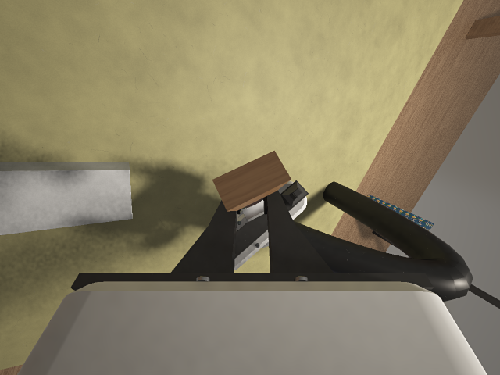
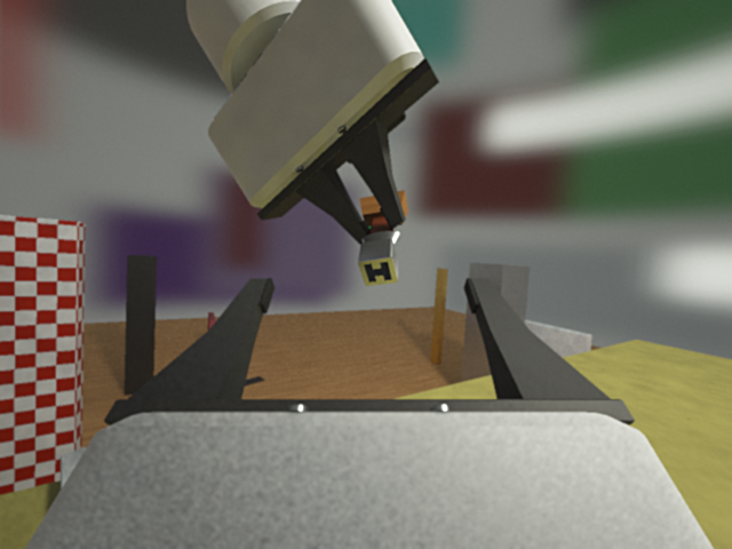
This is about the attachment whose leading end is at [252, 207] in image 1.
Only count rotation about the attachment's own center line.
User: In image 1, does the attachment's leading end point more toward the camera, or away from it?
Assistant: away
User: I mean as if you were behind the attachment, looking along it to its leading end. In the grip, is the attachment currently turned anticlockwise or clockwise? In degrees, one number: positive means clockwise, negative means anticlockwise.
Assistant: -27
